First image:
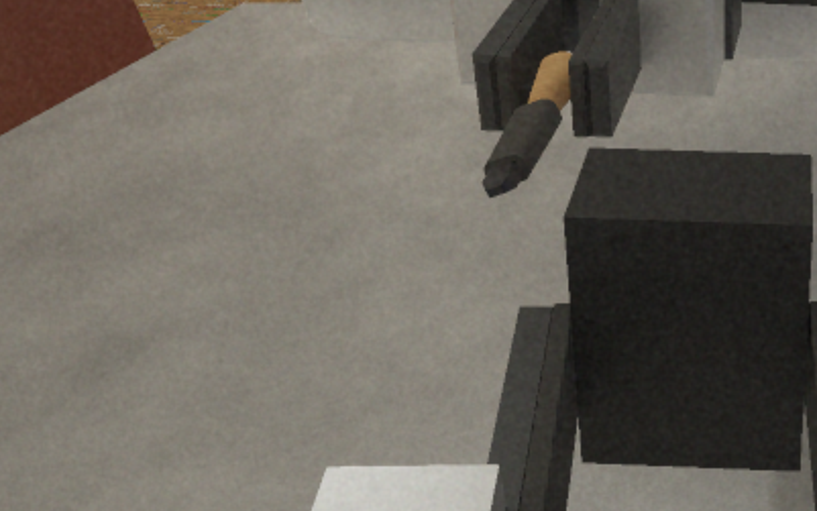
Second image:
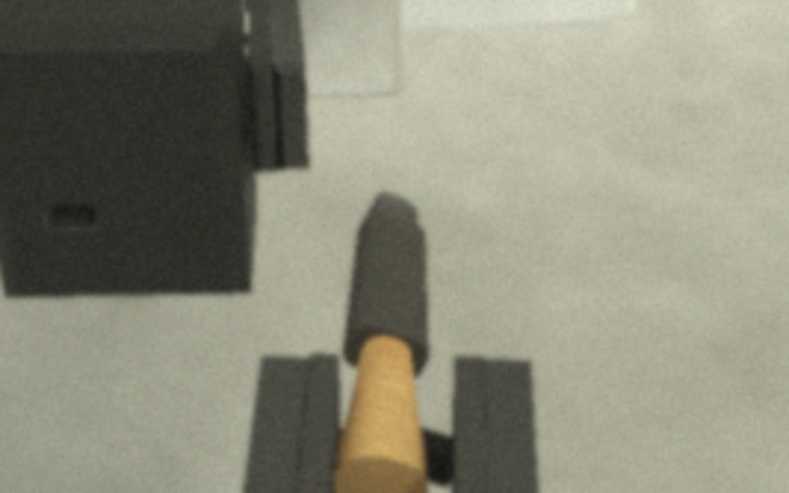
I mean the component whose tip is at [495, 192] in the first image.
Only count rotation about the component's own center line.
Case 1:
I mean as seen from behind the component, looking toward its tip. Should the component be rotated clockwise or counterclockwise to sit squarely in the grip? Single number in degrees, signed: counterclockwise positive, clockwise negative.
23
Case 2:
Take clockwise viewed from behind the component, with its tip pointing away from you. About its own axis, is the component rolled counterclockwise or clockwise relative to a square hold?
clockwise
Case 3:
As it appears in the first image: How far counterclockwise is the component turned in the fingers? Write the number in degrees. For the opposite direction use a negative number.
23
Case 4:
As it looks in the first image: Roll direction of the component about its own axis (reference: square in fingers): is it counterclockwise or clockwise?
counterclockwise
